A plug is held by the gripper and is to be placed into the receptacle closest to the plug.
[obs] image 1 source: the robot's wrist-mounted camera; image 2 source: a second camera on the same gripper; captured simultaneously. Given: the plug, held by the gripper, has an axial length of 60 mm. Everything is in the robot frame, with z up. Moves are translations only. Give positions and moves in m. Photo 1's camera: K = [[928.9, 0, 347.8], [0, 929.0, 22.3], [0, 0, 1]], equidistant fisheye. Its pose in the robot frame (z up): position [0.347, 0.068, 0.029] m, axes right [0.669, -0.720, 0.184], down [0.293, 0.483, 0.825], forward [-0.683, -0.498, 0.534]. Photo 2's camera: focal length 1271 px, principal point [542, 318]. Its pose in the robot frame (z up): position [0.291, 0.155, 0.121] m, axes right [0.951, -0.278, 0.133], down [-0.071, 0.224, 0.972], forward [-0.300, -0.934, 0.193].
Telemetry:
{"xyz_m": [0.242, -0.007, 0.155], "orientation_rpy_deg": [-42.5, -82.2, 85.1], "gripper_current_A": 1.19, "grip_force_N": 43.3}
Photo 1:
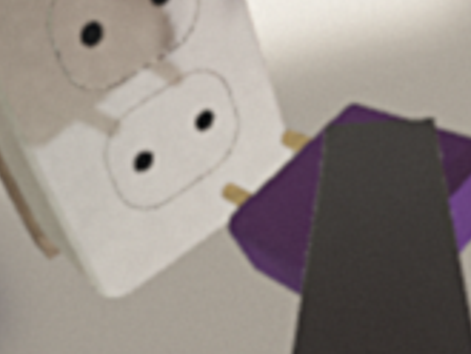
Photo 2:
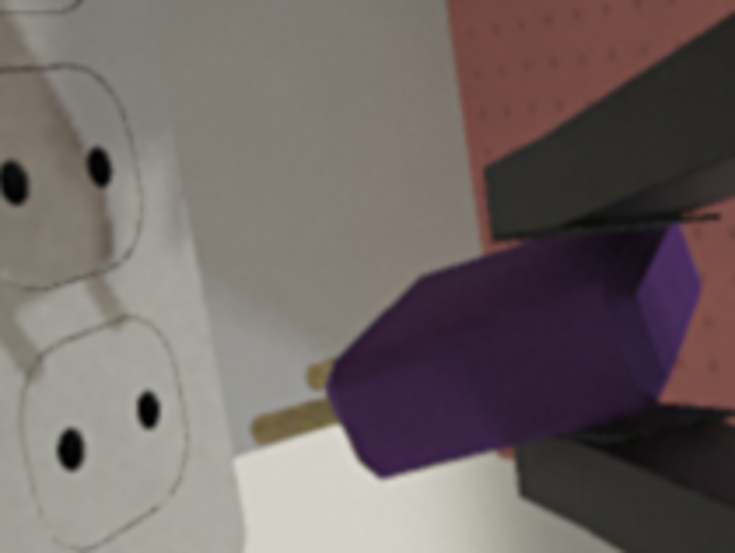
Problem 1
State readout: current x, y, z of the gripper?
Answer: [0.242, -0.007, 0.155]
